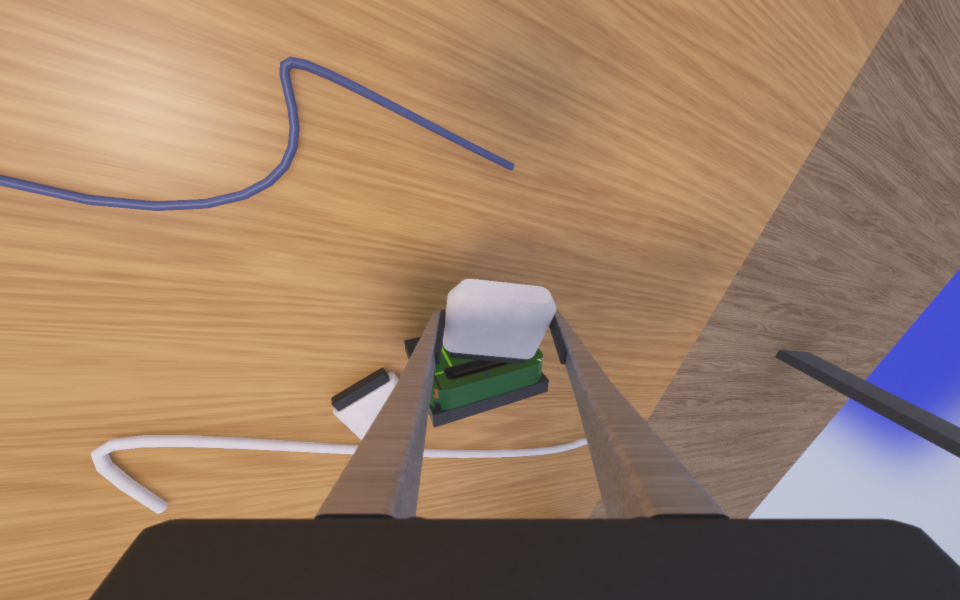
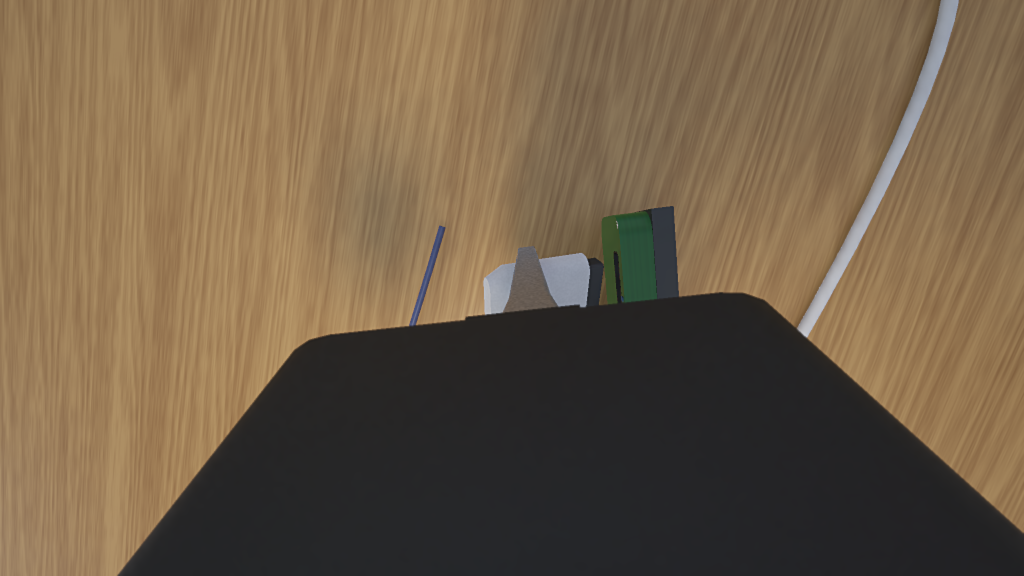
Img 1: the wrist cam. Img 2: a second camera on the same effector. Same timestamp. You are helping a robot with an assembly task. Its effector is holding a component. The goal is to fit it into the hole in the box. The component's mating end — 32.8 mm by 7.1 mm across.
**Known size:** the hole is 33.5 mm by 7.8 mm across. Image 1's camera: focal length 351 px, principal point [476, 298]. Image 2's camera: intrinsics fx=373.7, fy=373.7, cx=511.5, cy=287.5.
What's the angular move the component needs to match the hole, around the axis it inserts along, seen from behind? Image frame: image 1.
22 degrees counterclockwise

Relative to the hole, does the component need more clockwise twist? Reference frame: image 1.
No.

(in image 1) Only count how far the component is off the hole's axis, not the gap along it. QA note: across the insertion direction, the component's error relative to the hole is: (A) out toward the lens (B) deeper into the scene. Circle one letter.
A

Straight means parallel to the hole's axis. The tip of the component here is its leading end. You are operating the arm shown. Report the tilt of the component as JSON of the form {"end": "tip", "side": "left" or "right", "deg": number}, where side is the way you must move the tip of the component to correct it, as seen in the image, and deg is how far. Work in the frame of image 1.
{"end": "tip", "side": "right", "deg": 8}

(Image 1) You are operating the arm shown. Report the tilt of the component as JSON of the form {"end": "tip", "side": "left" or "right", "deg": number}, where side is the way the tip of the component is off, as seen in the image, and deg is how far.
{"end": "tip", "side": "left", "deg": 8}

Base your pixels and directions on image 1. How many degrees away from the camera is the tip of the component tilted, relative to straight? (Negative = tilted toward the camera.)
21°

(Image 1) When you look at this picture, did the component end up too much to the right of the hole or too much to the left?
right
